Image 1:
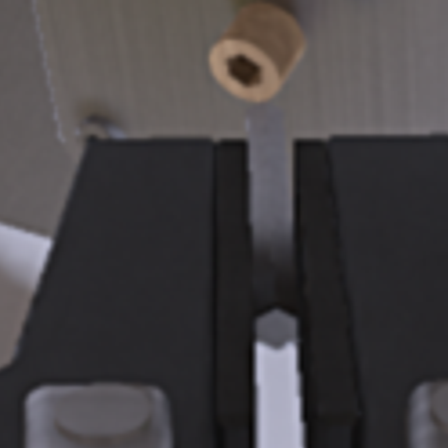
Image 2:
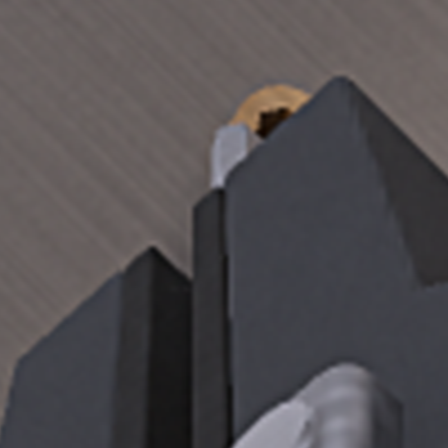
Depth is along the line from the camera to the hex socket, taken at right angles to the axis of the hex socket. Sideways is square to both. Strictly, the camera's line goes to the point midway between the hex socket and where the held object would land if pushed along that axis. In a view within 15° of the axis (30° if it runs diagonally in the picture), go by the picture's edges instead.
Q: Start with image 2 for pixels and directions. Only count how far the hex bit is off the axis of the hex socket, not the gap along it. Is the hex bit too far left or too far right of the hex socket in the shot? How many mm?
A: Left, 3.1 mm
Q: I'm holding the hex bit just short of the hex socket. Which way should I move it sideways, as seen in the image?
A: Right.
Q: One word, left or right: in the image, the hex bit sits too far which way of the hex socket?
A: left
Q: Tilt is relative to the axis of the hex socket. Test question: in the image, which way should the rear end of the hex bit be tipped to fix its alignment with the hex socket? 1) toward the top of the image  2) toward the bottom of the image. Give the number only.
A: 1
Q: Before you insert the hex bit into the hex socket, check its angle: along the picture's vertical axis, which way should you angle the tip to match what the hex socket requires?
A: Down
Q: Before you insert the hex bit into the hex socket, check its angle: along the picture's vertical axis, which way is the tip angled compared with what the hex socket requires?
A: Up
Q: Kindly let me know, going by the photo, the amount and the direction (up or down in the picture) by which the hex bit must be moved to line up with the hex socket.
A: Up, 1.6 mm
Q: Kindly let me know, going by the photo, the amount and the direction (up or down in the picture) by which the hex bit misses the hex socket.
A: Down, 1.6 mm
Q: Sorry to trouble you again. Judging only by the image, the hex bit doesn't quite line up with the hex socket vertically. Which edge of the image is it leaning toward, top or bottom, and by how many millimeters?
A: Bottom, 1.6 mm
